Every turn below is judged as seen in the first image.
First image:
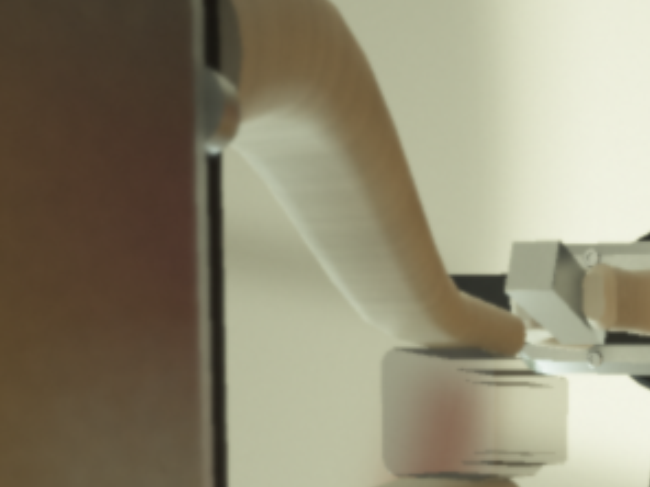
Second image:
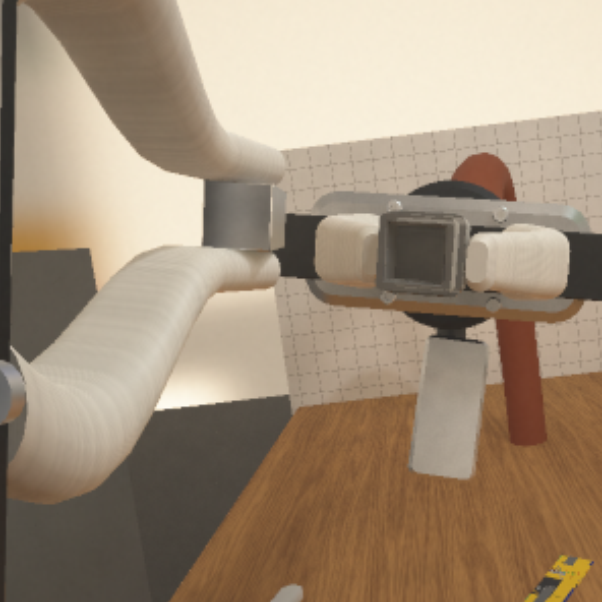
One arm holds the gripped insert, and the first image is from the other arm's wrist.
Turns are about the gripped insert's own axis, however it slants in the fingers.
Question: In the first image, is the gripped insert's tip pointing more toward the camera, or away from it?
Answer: toward
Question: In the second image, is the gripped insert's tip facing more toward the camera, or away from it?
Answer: away
